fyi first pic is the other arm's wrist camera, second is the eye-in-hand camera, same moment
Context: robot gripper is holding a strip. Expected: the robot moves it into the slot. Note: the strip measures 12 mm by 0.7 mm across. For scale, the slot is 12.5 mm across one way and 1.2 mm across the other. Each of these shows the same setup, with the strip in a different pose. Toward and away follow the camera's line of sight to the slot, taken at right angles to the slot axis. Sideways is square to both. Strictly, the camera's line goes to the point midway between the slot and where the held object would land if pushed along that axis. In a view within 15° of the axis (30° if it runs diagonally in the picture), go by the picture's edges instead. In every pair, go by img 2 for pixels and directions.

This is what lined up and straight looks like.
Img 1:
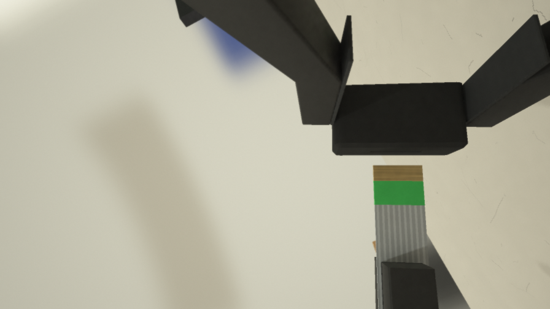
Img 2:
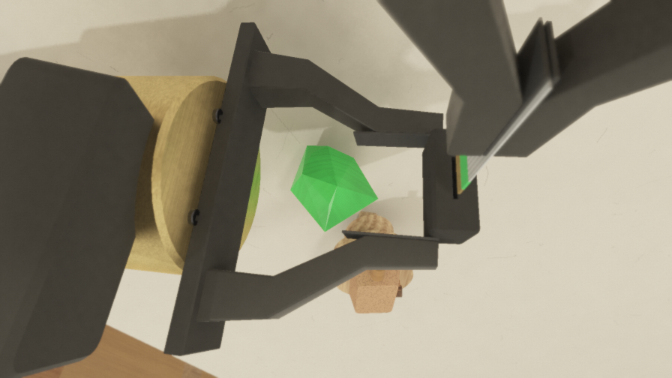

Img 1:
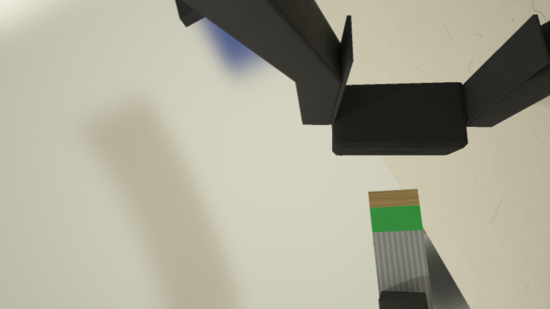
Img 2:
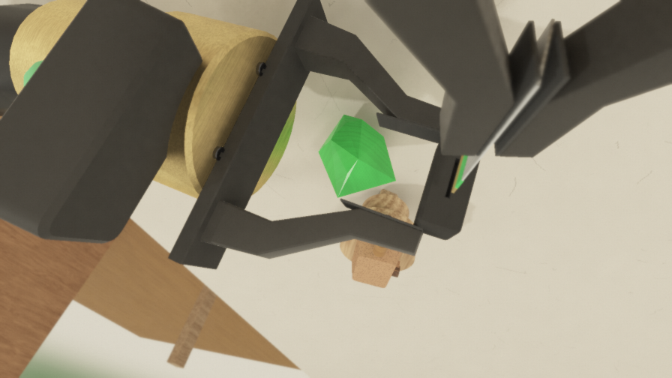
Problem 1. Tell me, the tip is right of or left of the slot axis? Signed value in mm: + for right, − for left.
-0.6
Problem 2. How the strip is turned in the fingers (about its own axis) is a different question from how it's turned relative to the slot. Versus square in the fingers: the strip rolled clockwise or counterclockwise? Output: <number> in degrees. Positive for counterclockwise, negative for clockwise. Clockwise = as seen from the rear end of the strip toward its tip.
-16.9
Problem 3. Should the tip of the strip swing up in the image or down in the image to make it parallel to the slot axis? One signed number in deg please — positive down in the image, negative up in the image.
-3.6
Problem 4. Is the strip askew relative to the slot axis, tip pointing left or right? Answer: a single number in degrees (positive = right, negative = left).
-2.3
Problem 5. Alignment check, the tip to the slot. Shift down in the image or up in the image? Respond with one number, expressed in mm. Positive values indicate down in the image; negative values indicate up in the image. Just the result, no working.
-1.4

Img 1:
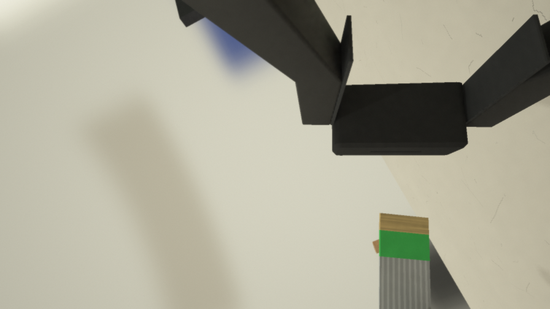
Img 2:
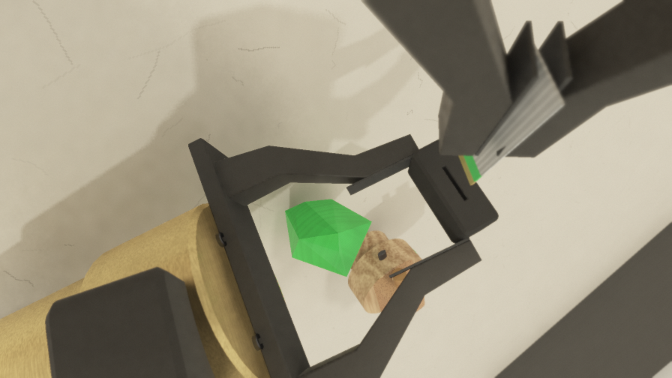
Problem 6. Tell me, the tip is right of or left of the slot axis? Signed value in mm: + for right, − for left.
-1.5
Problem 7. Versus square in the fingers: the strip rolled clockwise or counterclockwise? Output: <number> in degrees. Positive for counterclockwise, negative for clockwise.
19.9
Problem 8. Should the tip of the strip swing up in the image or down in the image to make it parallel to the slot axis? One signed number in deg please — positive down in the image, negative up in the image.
5.5
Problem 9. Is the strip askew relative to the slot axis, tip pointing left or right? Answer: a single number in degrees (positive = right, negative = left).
2.3
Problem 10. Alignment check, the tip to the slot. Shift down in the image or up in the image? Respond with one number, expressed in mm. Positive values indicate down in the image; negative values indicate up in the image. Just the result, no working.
-0.2

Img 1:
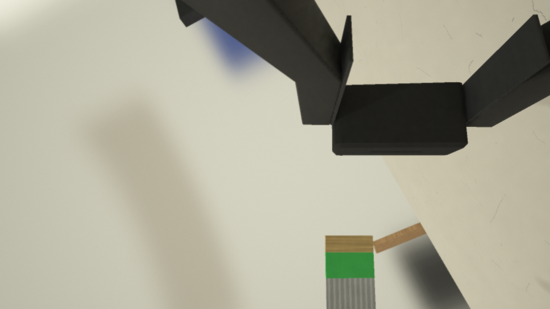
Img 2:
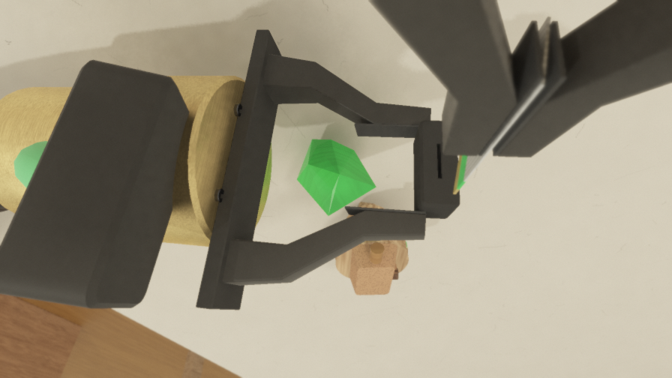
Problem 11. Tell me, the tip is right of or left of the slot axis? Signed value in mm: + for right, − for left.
6.5
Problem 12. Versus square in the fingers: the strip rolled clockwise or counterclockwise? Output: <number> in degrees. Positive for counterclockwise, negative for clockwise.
-11.2
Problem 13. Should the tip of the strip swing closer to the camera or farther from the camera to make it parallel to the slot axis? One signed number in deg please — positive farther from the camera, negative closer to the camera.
0.4
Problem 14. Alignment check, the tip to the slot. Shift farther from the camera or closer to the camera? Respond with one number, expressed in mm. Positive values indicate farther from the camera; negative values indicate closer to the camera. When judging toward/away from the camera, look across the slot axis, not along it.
10.7

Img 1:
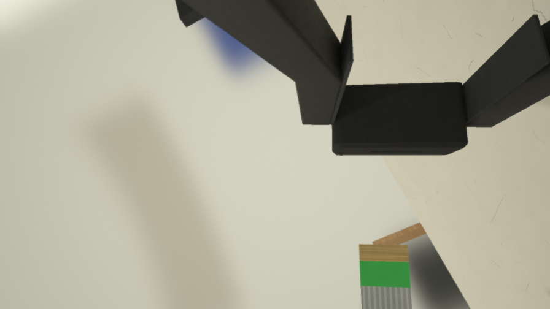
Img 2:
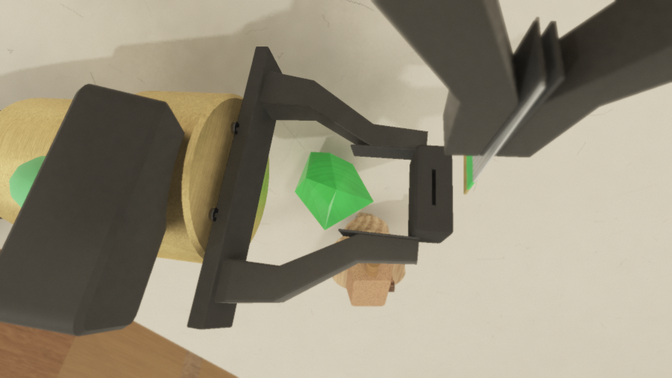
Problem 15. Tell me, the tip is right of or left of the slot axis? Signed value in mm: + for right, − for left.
3.5
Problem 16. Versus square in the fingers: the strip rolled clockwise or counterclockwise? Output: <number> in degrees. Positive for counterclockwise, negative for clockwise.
-2.7
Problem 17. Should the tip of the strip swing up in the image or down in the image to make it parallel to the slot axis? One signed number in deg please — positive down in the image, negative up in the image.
-0.5
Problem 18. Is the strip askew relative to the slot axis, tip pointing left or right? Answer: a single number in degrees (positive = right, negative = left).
2.8
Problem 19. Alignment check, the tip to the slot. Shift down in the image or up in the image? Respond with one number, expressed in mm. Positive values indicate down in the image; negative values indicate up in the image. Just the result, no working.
-3.9
